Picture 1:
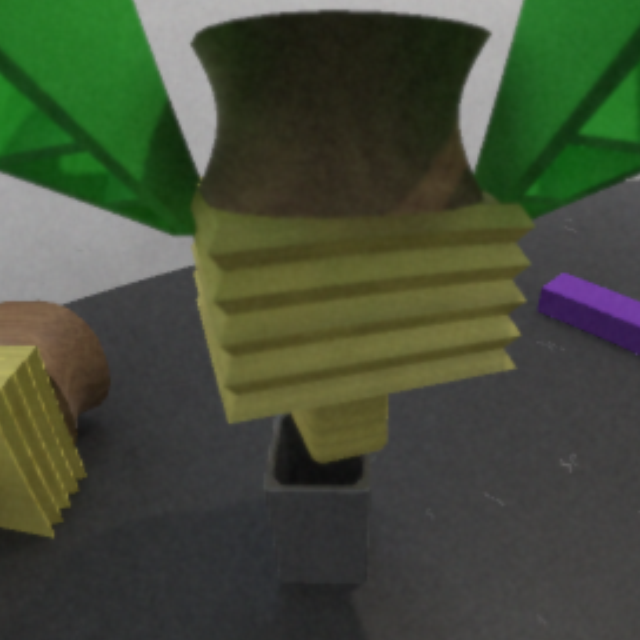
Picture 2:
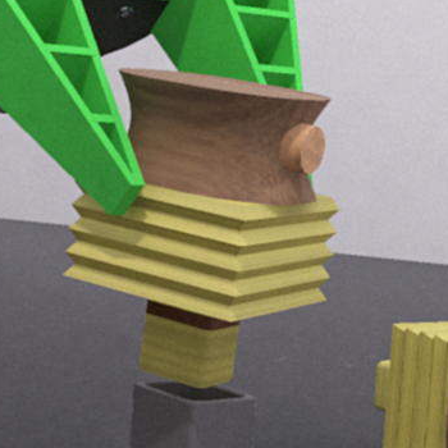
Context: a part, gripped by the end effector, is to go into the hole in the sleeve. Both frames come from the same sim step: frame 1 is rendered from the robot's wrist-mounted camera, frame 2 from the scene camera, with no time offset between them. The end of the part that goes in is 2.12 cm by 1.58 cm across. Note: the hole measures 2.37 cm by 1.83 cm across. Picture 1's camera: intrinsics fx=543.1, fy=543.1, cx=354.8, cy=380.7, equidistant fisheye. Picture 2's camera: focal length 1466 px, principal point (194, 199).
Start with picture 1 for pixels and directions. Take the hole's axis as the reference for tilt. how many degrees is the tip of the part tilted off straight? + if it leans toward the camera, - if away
+6°
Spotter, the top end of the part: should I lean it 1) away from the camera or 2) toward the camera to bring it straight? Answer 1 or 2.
2
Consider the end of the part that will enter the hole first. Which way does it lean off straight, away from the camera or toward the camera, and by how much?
Toward the camera, 6°
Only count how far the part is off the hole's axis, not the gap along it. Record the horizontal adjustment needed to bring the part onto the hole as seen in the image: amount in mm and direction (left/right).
4 mm left
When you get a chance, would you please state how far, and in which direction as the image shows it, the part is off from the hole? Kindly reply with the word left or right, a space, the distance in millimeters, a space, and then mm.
right 4 mm
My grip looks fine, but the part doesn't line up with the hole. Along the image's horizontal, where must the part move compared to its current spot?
To the left of it.
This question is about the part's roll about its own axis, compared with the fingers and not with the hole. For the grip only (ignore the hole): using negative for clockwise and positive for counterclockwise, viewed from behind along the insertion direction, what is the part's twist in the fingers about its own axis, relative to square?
20°
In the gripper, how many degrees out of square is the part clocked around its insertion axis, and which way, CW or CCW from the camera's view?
20° CCW
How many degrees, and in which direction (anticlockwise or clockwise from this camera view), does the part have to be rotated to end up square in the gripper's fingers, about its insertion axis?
20°, clockwise
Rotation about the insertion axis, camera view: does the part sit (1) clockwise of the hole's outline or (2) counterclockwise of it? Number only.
2
